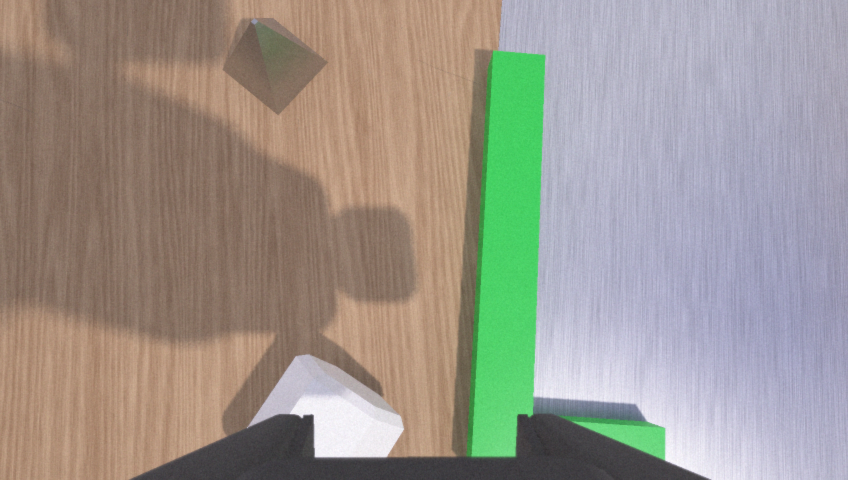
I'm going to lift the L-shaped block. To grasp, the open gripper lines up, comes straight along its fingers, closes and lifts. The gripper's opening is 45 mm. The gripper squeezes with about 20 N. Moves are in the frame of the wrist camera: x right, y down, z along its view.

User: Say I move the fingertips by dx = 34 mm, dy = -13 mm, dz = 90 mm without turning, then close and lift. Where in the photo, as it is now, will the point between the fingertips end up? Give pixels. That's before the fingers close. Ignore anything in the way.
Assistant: [506, 319]

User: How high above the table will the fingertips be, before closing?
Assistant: 7 mm

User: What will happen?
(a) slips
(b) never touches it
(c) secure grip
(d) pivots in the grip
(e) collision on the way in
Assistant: c

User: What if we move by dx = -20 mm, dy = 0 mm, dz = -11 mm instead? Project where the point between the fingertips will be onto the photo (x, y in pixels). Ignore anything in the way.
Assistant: [316, 454]

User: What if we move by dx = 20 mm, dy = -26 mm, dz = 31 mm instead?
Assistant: [487, 302]
